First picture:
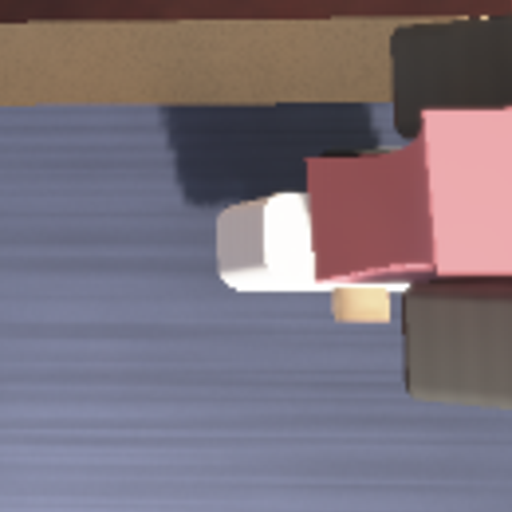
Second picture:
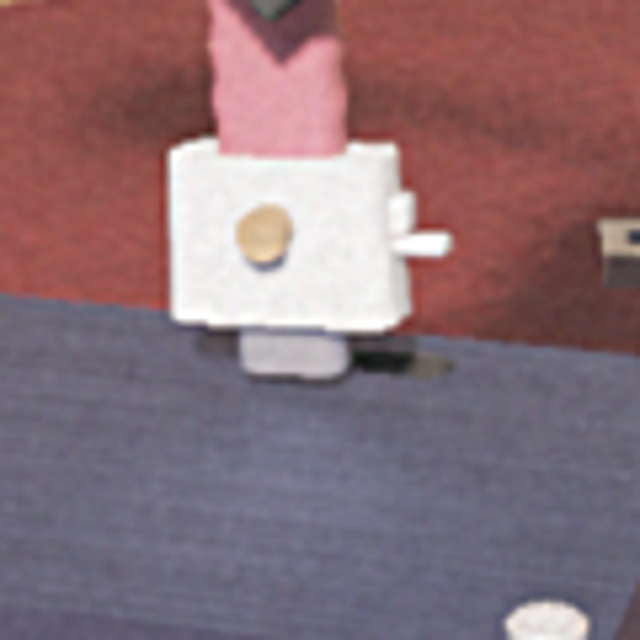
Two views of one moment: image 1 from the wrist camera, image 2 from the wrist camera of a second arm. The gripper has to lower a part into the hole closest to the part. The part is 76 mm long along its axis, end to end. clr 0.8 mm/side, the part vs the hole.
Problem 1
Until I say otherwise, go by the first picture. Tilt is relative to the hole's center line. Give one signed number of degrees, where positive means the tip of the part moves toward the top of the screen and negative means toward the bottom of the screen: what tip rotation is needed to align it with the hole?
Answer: 5
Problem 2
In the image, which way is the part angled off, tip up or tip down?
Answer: Tip down
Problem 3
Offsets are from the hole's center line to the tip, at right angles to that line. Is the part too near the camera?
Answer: Yes
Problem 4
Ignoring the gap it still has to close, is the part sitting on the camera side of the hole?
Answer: Yes
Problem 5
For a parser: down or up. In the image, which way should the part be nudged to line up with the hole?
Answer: up
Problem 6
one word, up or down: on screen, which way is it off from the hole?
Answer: down
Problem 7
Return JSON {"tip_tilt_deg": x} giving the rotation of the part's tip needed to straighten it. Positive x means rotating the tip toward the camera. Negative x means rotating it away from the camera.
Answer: {"tip_tilt_deg": 3}
